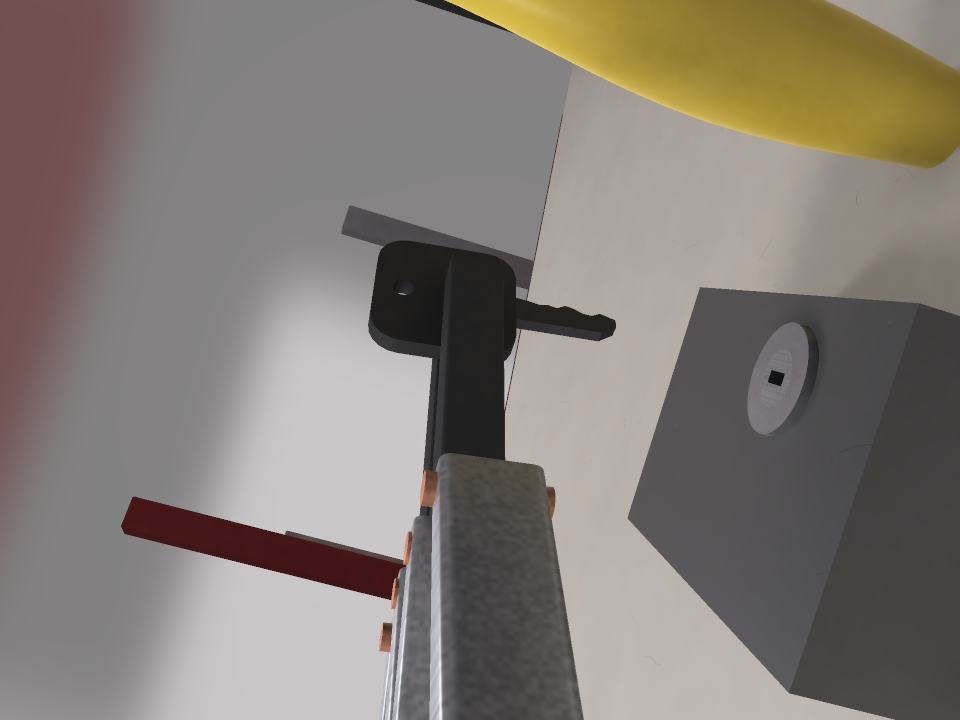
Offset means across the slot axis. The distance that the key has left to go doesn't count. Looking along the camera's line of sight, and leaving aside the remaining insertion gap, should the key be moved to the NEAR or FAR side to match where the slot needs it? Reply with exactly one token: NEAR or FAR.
FAR

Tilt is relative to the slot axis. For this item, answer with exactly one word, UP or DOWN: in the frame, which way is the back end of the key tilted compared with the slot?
DOWN

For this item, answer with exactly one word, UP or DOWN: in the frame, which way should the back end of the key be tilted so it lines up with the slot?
UP

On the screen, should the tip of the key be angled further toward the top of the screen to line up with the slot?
No
